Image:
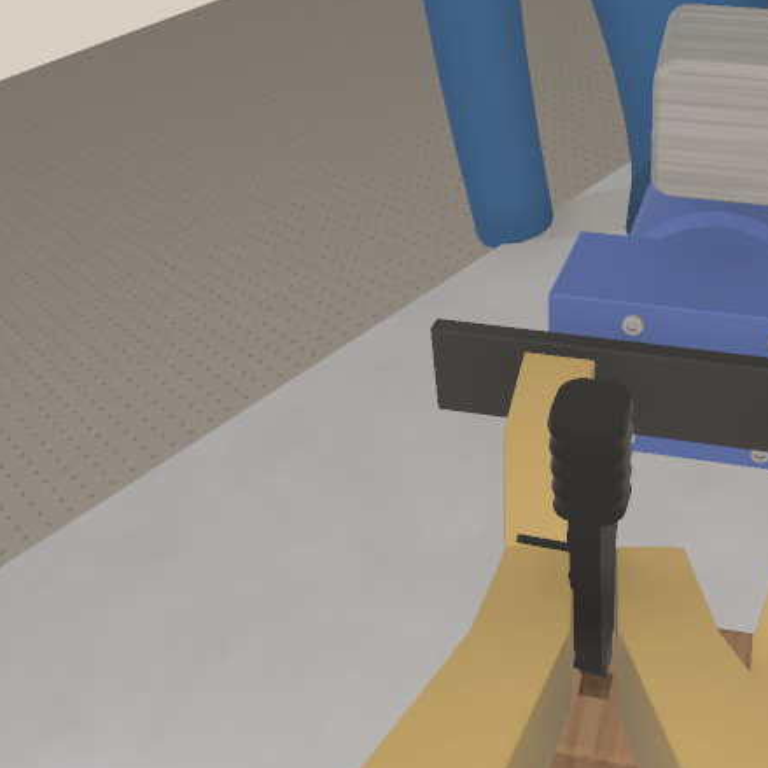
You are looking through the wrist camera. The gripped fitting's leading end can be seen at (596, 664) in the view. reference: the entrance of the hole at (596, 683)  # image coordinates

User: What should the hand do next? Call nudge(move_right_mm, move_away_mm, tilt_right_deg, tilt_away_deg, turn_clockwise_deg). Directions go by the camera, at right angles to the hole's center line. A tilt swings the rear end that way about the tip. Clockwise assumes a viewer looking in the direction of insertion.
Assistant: nudge(0.0, -0.1, 1, 0, -3)
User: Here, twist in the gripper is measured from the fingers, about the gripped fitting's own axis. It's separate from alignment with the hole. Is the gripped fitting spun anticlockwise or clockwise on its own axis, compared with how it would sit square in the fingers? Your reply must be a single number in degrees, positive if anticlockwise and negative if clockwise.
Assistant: -13
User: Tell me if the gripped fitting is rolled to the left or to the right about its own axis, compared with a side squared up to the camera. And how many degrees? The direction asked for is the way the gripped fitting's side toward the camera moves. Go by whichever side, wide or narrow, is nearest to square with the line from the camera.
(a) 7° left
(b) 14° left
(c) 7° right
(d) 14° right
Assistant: b
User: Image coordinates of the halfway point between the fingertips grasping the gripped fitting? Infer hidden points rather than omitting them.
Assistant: (594, 583)
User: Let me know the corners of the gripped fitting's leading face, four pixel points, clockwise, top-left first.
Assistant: (586, 649), (612, 655), (606, 678), (579, 673)
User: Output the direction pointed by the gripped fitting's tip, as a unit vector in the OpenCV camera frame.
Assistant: [0.01, 0.74, 0.68]
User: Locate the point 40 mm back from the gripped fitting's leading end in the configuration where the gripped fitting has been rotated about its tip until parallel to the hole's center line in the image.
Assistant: (598, 465)
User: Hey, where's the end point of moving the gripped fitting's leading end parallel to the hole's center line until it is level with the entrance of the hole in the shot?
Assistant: (596, 682)
